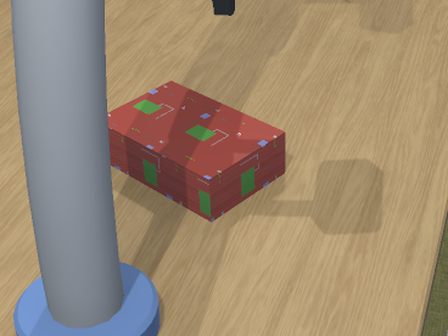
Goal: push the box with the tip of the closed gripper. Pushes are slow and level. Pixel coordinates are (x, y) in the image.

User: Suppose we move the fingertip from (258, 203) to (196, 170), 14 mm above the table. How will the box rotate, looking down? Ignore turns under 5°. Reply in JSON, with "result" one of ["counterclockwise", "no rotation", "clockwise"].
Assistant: {"result": "clockwise"}

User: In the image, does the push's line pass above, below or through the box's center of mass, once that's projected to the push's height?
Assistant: Below it

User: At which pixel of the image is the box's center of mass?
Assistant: (189, 146)

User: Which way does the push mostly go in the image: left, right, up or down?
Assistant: left
